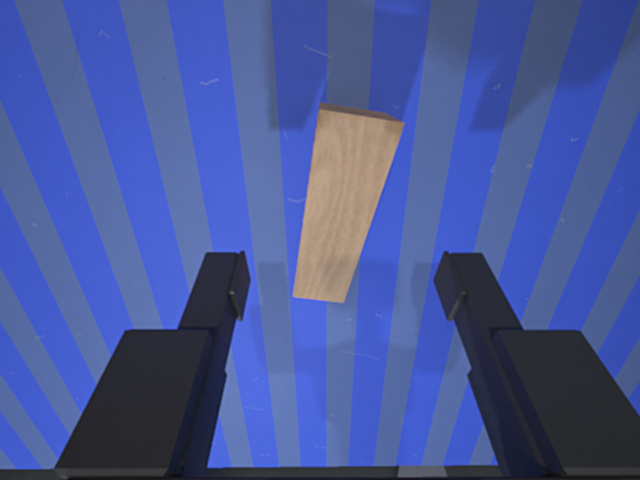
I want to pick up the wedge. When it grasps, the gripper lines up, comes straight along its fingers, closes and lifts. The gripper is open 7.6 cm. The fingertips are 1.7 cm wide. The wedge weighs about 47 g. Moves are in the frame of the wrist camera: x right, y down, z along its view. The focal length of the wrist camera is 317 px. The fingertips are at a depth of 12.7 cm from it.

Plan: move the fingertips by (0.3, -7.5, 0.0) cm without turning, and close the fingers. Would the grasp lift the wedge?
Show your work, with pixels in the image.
Open fingertips: (255, 78) and (445, 79)
Their height above the table: 2.4 cm
Way in: clear.
The fingers overlap it by 1.7 cm from their tips.
They only catch its edge, so the first finger pushes it aside.
Answer: No
